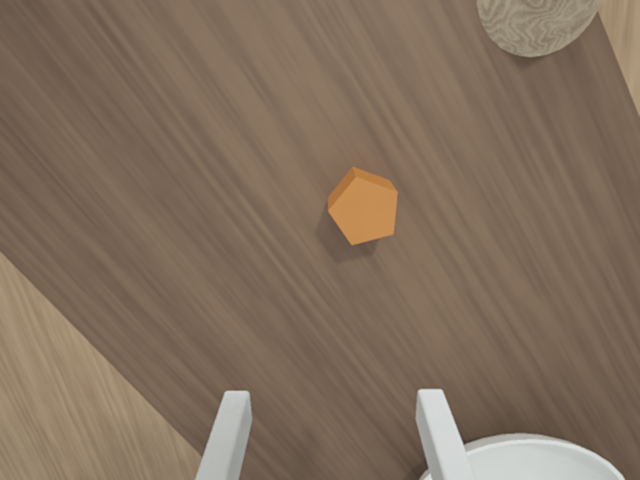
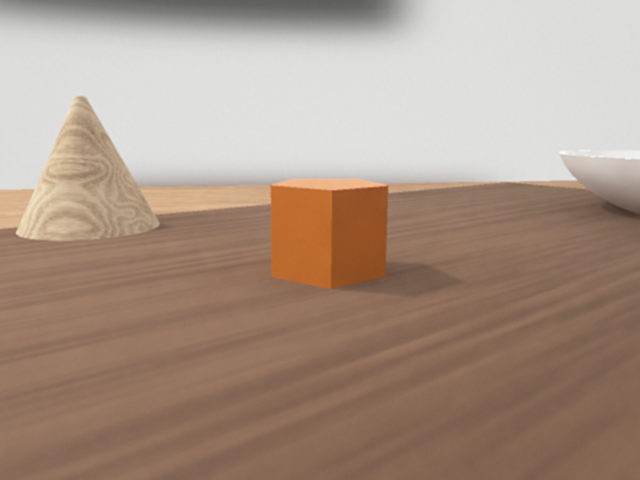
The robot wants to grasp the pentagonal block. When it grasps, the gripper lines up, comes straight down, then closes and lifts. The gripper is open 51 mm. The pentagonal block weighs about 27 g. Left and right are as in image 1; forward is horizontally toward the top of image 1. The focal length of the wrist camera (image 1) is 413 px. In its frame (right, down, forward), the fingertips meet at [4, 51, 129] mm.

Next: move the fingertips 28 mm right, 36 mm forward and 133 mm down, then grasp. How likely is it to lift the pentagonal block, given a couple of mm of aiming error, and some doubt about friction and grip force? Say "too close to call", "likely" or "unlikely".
unlikely

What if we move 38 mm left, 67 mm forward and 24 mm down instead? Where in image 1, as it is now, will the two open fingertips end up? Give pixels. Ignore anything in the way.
[134, 175] and [295, 172]

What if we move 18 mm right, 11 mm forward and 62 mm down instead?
[314, 284] and [429, 283]
